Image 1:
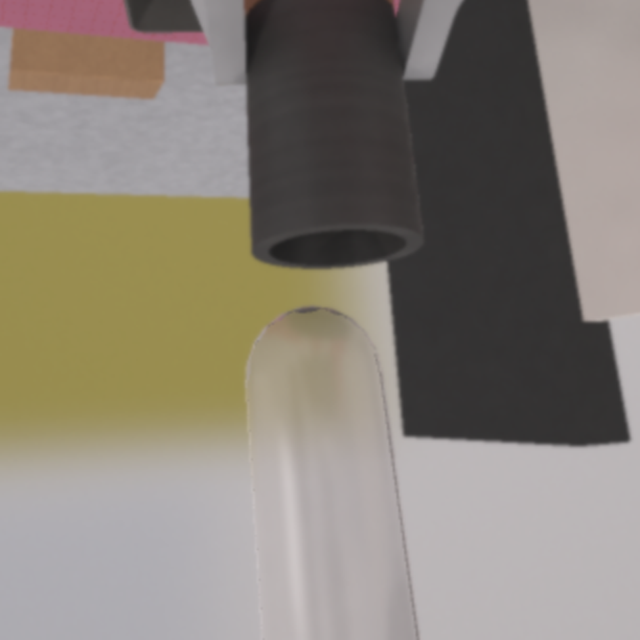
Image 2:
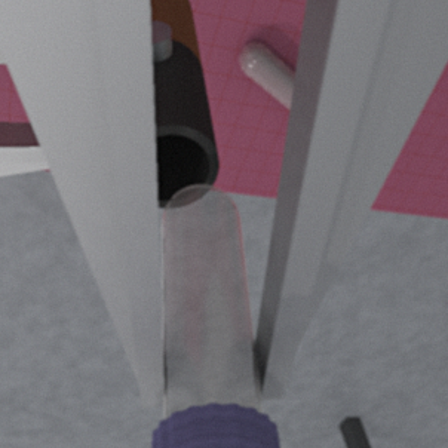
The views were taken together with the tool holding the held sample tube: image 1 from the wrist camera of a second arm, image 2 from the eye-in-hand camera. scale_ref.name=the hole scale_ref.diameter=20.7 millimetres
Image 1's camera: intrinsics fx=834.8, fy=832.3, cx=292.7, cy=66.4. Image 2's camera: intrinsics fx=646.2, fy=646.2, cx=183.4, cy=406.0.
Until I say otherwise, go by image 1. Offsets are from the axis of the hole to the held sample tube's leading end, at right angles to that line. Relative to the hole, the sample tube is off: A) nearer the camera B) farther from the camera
B
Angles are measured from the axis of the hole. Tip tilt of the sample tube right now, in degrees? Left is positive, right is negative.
+2.5°
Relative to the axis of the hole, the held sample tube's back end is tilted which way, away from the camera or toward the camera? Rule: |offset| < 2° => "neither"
toward
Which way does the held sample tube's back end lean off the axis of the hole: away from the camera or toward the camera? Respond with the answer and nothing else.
toward
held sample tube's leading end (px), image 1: (307, 309)
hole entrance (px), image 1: (337, 248)
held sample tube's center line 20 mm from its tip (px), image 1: (321, 452)
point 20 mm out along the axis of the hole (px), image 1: (348, 391)
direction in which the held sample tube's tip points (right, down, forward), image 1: [-0.10, -0.86, 0.50]
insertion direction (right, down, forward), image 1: [-0.05, -0.89, 0.45]
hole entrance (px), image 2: (170, 169)
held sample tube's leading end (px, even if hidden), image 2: (199, 201)
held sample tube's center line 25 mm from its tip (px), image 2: (203, 269)
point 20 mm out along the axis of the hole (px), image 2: (176, 223)
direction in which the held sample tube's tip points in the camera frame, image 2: [-0.03, -0.83, 0.56]
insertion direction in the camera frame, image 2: [-0.09, -0.85, 0.53]
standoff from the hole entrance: 7.4 mm
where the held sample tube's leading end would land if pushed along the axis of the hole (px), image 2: (196, 182)
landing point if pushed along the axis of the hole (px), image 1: (304, 261)
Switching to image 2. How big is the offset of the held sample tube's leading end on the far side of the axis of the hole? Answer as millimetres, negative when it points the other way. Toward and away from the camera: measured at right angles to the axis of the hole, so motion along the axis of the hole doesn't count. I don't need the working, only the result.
5.2
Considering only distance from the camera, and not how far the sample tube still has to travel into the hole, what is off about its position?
It is too far from the camera
